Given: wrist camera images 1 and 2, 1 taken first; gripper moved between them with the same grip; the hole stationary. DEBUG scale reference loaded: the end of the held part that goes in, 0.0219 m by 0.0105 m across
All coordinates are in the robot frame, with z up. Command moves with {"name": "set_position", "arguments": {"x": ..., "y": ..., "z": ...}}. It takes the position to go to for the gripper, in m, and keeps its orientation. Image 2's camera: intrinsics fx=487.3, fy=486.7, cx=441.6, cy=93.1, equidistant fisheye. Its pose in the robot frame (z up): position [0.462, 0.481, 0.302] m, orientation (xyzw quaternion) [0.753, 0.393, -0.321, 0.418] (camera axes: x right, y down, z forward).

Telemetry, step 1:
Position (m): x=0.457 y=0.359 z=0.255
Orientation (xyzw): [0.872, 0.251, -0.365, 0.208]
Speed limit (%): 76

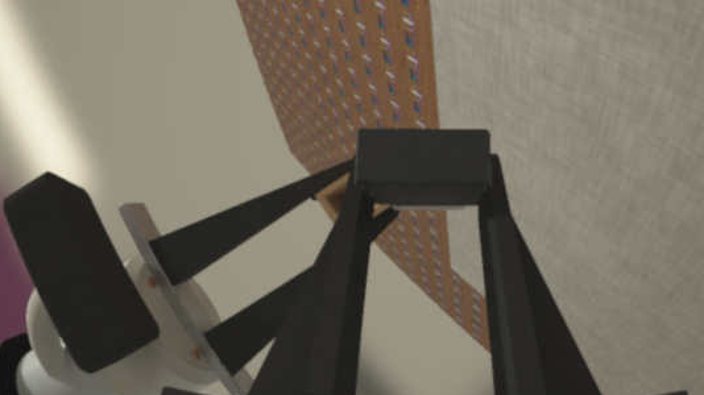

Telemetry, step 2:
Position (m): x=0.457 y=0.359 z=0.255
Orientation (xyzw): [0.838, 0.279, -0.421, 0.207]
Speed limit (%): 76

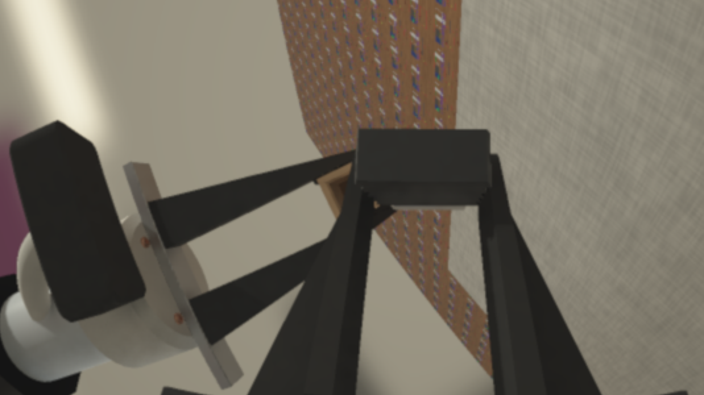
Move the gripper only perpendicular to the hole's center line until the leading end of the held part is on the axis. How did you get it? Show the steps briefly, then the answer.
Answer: Now at x=0.457 y=0.359 z=0.255
Move by x=-0.014 y=-0.006 z=0.018
x: 0.457 - 0.014 = 0.443
y: 0.359 - 0.006 = 0.353
z: 0.255 + 0.018 = 0.273
So: {"name": "set_position", "arguments": {"x": 0.443, "y": 0.353, "z": 0.273}}

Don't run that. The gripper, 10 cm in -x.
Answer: {"name": "set_position", "arguments": {"x": 0.357, "y": 0.359, "z": 0.255}}

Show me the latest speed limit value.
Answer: 76%
